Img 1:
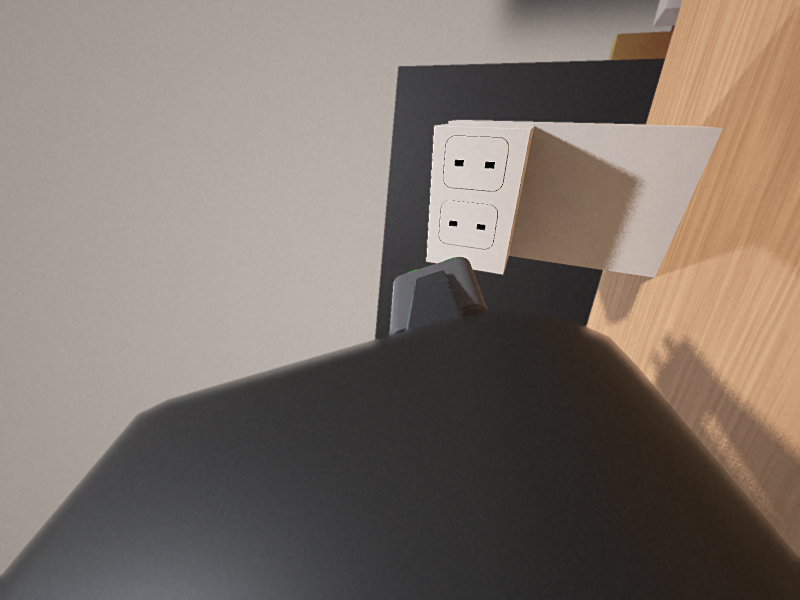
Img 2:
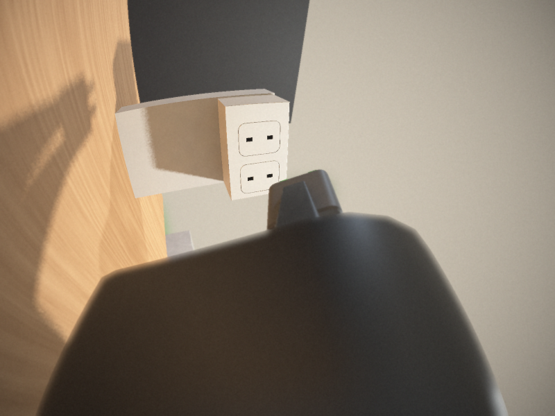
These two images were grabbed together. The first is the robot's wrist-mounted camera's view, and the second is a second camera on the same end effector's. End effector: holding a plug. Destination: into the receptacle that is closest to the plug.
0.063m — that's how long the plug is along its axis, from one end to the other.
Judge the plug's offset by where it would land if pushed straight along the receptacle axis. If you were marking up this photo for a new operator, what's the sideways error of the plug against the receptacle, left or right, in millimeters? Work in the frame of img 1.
Left, 1.9 mm

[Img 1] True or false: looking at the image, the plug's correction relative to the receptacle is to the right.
True

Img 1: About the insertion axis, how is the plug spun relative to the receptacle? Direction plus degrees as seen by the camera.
CCW 21°

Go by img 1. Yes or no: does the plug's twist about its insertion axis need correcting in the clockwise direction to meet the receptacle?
Yes

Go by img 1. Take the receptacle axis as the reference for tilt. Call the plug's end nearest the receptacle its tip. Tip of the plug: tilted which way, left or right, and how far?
21° to the left

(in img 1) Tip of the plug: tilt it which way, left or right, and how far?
21° to the right

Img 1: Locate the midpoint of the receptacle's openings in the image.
(466, 225)

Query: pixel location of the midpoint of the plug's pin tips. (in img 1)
(431, 267)

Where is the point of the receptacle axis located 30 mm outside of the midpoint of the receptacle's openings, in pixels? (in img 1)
(458, 237)

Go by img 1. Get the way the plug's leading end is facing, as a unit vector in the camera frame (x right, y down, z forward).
[0.02, -0.53, 0.85]

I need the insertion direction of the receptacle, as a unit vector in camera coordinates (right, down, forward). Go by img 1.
[0.37, -0.47, 0.80]

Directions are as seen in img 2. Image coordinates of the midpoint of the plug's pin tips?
(298, 177)

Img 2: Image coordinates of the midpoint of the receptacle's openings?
(259, 138)

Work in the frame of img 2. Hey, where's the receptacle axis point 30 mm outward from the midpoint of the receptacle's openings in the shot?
(269, 148)

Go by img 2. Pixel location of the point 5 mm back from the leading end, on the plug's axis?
(298, 180)

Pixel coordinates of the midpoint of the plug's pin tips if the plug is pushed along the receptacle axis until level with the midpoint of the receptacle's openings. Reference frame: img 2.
(261, 139)

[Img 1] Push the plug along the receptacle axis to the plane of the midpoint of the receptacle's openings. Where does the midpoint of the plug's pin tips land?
(464, 223)

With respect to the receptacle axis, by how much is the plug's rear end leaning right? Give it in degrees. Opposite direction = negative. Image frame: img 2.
-21

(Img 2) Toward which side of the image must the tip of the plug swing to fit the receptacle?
Left
